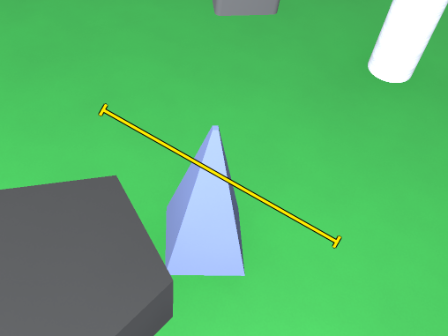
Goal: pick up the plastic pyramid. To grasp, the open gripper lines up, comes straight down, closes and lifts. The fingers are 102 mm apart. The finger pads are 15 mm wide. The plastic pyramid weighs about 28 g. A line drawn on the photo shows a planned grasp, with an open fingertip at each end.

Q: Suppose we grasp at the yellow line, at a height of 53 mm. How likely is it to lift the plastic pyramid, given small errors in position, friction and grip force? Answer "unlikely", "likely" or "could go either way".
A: likely
